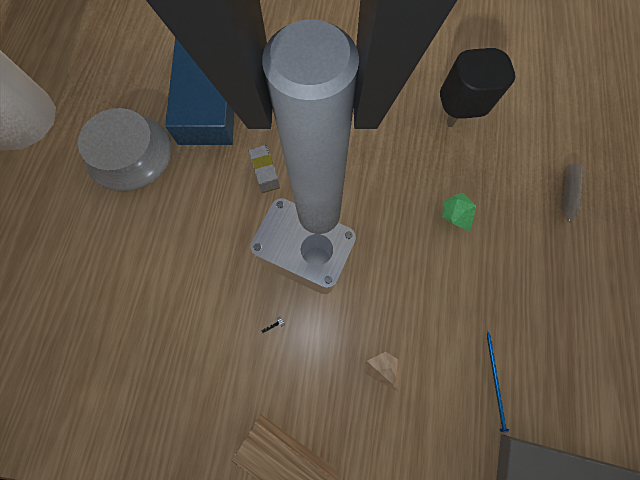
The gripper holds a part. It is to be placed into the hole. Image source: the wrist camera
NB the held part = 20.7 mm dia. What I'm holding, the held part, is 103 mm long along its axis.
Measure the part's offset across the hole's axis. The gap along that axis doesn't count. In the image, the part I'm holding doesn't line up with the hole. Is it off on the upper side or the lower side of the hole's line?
upper

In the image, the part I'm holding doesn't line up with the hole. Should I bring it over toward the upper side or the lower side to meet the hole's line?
lower

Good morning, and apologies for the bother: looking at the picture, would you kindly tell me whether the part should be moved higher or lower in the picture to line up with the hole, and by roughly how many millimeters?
Lower, by 2.3 mm

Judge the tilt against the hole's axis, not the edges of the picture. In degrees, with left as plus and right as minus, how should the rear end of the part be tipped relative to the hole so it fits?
-2.4°

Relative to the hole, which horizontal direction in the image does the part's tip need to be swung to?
Left
